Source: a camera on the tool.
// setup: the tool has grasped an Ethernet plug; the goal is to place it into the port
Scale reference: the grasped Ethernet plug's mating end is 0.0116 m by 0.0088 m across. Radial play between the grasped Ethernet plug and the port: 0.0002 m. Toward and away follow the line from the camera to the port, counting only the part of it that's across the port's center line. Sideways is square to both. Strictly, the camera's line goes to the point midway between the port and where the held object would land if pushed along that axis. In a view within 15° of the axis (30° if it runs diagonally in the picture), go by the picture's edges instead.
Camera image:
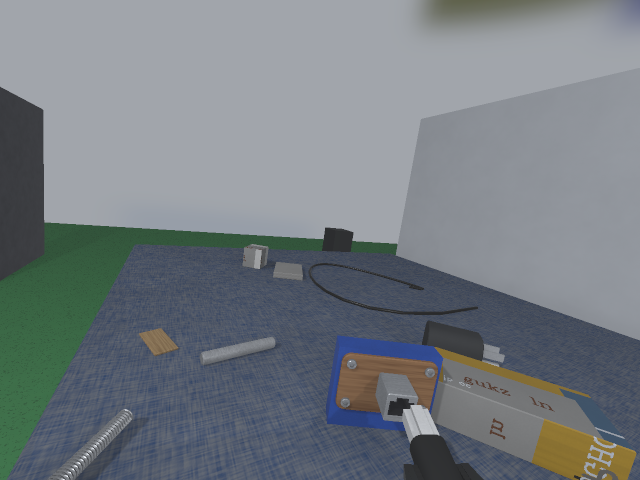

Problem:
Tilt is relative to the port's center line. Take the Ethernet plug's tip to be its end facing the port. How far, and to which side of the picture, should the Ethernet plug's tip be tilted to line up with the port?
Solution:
4° to the left

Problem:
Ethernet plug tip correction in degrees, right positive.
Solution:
-4

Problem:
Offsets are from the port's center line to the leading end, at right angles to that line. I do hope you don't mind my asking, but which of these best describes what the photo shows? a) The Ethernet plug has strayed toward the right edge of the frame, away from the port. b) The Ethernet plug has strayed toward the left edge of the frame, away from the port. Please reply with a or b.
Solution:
a

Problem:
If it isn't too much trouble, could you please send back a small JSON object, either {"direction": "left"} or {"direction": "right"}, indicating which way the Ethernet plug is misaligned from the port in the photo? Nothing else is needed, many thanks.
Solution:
{"direction": "right"}

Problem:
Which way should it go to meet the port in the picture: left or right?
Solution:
Left

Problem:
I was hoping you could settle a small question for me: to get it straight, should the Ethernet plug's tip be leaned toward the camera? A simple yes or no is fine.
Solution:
No

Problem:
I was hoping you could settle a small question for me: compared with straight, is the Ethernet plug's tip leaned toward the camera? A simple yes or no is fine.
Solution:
Yes

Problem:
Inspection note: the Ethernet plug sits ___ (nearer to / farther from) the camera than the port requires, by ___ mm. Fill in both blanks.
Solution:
Nearer to, 5.0 mm

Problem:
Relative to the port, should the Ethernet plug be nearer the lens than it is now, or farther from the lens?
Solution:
Farther

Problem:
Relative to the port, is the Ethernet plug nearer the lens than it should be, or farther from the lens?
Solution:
Nearer

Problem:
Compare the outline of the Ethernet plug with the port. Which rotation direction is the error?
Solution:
Counterclockwise

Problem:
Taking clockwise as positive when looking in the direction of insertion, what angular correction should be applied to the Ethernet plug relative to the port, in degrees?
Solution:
8°
